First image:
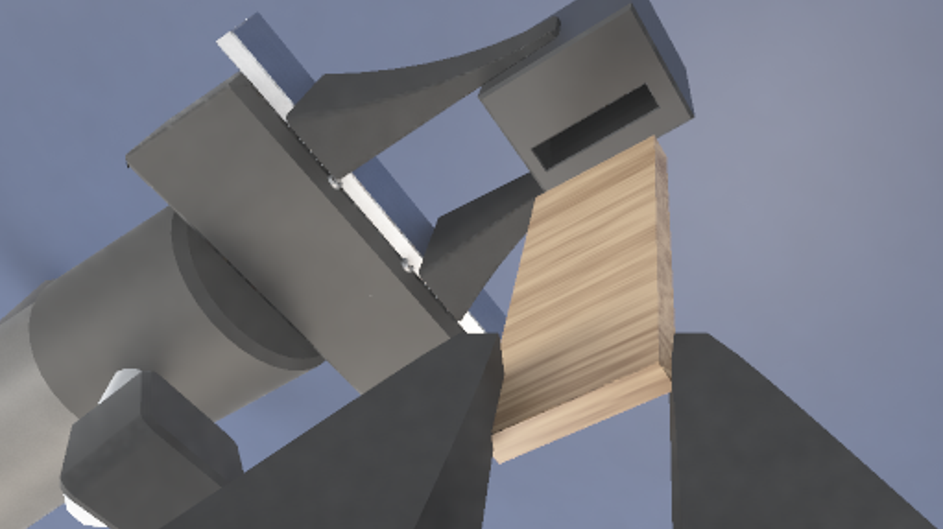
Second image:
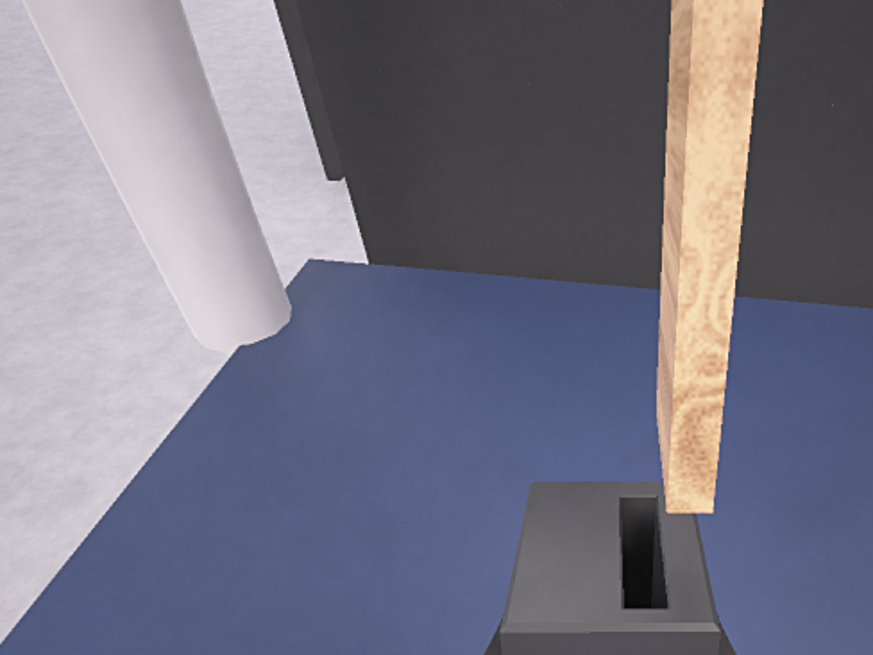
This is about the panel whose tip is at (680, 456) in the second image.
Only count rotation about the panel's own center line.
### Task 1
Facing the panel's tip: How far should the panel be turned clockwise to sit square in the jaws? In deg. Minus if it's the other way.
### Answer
-29
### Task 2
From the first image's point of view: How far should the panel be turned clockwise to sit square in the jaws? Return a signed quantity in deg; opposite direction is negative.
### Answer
29
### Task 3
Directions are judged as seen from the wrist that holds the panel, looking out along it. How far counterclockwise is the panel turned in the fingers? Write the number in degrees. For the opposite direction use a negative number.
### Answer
29
